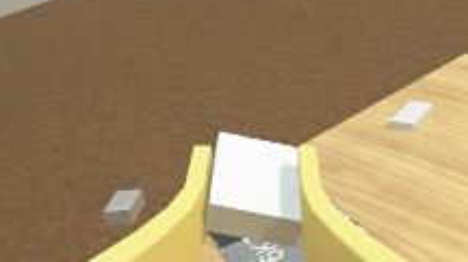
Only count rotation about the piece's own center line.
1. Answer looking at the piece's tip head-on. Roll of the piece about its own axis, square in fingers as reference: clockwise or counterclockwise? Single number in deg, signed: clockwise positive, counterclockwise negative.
-13

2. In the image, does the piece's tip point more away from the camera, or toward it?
Away
